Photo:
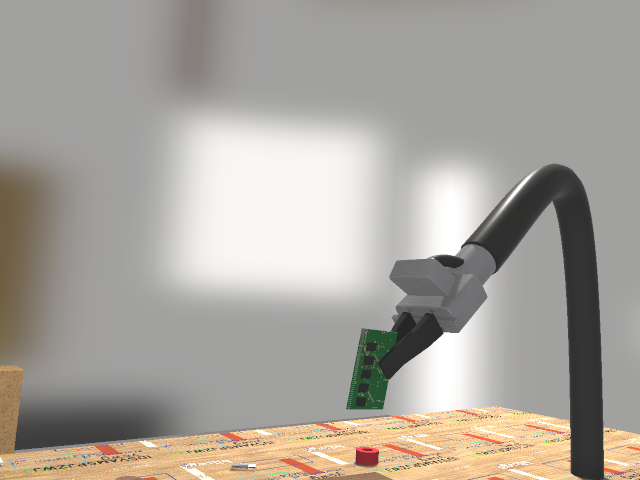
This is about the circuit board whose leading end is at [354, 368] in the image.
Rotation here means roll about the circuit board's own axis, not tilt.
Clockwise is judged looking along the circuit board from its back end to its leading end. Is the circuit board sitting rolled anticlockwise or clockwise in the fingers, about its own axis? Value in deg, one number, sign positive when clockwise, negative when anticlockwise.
-9

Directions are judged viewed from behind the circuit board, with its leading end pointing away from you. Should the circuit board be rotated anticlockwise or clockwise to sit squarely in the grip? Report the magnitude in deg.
Clockwise, 9 deg

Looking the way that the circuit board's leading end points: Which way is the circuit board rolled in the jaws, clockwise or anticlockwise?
Anticlockwise

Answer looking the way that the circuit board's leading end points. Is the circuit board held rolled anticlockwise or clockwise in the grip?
Anticlockwise
